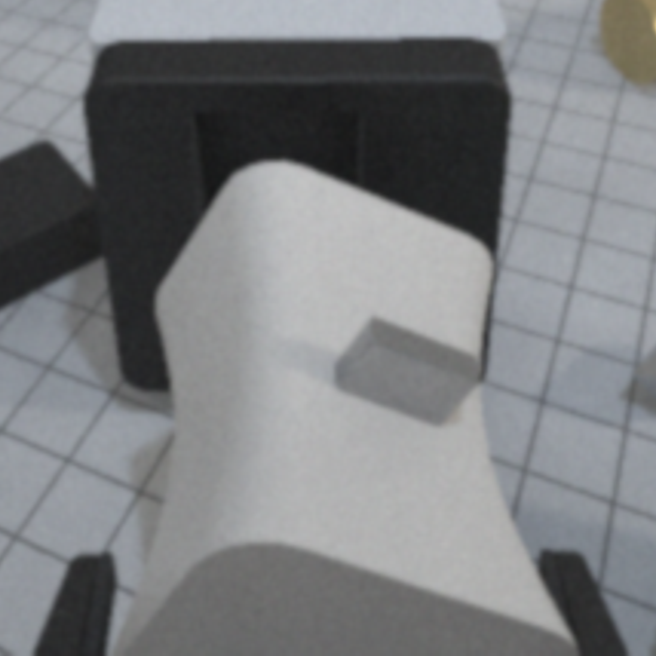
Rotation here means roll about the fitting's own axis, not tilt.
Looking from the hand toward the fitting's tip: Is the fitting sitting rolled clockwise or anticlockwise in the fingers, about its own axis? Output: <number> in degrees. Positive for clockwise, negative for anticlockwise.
29

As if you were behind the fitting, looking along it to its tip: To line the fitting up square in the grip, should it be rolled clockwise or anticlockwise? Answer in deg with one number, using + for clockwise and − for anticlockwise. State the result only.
-29

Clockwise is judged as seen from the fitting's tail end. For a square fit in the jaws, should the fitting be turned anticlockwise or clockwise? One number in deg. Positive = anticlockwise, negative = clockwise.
29
